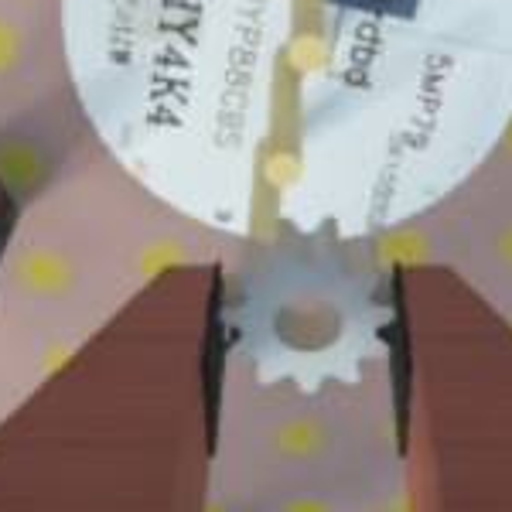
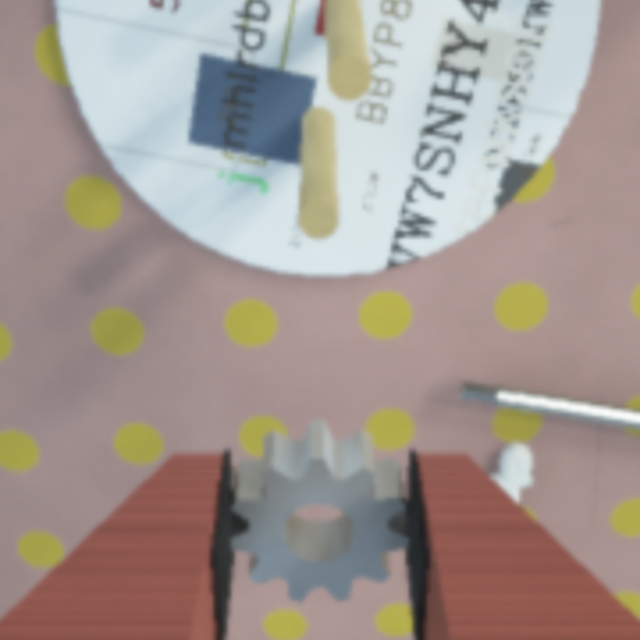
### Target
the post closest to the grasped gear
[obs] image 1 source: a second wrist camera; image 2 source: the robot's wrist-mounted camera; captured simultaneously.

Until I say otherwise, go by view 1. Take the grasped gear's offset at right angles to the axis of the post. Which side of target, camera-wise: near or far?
Near.

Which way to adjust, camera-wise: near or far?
Far.

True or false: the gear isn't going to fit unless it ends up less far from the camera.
False
